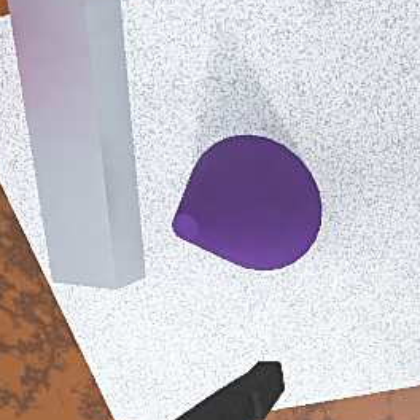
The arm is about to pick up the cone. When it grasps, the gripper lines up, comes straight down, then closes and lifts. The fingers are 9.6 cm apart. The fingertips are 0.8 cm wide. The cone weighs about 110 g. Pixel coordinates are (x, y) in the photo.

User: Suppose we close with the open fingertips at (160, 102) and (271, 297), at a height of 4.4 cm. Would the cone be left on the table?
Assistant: No.
